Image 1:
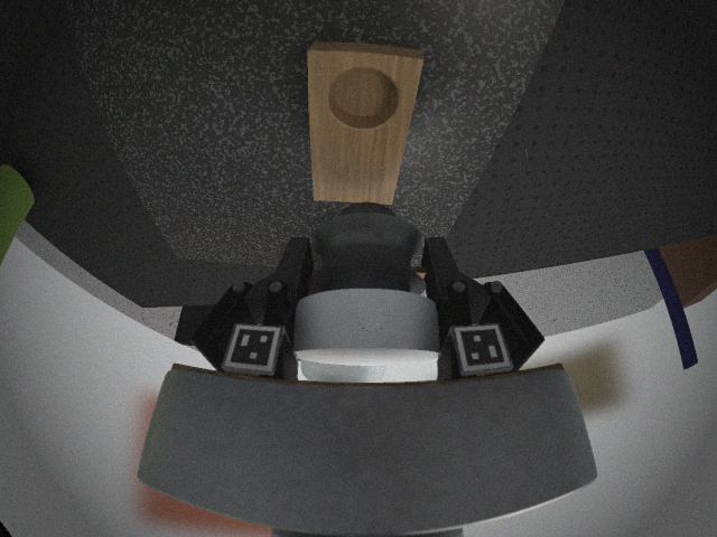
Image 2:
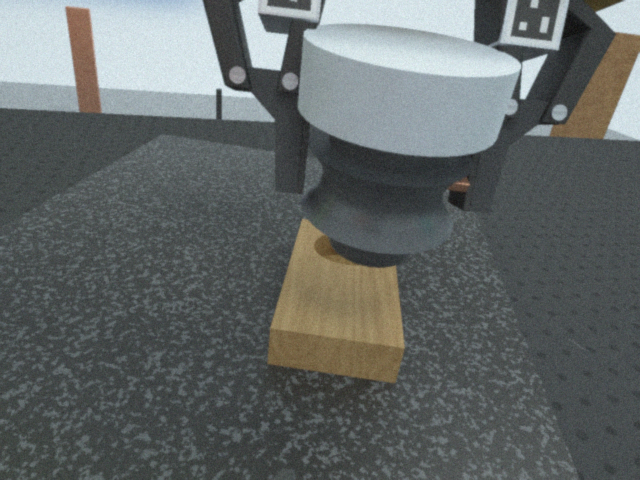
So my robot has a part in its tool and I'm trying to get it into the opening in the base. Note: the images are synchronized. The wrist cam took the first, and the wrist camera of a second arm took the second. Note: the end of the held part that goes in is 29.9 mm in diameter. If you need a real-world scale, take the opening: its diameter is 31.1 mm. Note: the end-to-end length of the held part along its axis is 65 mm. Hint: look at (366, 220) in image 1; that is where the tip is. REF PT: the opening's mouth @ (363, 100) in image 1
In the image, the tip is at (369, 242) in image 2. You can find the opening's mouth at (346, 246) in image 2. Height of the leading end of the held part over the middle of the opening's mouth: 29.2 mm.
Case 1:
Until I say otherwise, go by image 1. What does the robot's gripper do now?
Tilt the part's back end 6° toward the viewer, pivoting on its tip. Move the part 2 mm to the left and 48 mm toward the viewer. Then guide it straight in.

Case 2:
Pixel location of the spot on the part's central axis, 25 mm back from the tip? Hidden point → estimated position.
(366, 267)

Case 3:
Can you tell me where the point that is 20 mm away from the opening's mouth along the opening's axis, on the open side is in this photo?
(362, 122)

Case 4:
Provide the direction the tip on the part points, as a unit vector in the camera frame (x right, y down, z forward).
[0.00, -0.89, 0.46]

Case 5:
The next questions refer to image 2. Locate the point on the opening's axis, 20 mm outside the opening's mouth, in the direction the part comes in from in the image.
(353, 208)

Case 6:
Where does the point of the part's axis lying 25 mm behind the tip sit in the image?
(382, 178)

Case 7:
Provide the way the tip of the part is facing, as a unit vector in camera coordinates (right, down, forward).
[-0.11, 0.82, 0.56]

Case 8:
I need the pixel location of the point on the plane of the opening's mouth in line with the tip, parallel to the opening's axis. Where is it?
(357, 309)

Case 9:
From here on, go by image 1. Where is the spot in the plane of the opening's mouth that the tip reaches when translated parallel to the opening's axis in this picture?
(366, 180)
